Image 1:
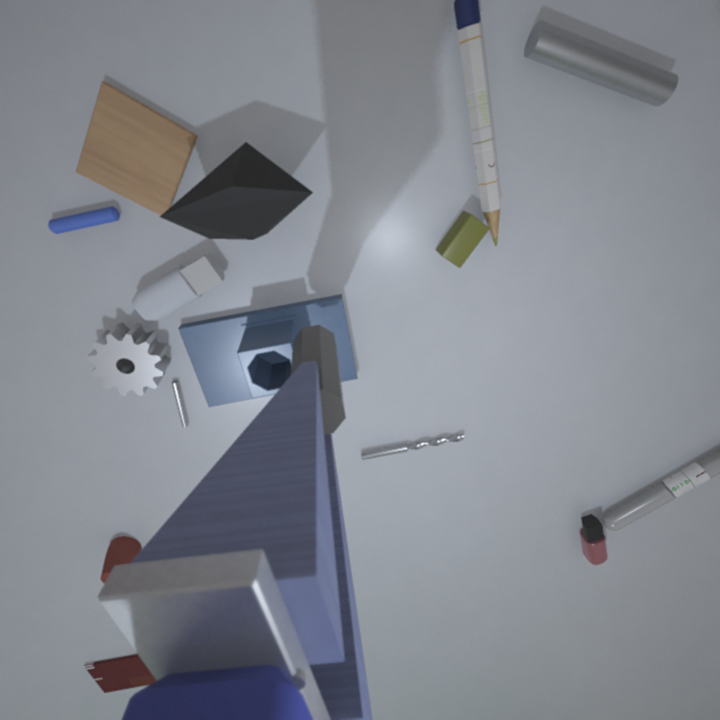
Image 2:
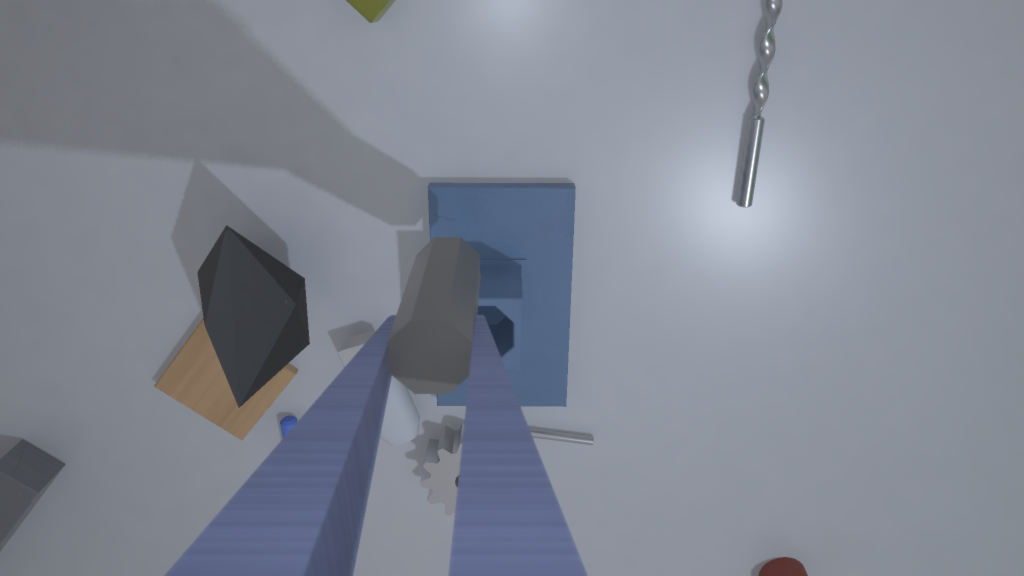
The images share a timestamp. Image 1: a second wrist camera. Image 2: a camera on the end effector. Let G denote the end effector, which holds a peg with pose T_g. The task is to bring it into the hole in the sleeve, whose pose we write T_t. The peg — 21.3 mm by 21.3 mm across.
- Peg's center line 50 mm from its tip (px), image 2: (435, 334)
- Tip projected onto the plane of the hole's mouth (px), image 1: (315, 343)
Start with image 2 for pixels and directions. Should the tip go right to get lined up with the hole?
Yes
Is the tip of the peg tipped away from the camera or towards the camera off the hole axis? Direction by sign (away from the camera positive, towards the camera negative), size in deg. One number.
0.3
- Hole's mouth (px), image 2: (482, 335)
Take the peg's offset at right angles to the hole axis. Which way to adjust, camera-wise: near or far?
Far.
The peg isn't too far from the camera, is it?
No, it isn't.
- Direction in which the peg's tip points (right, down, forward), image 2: [0.00, -0.38, 0.92]
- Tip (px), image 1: (315, 344)
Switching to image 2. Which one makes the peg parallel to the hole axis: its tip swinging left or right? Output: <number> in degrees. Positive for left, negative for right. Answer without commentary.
-0.6
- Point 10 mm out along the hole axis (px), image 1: (269, 380)
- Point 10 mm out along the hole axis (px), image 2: (480, 348)
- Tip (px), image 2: (448, 267)
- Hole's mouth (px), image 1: (270, 371)
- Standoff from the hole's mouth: 1 mm
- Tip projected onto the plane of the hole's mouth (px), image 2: (448, 265)
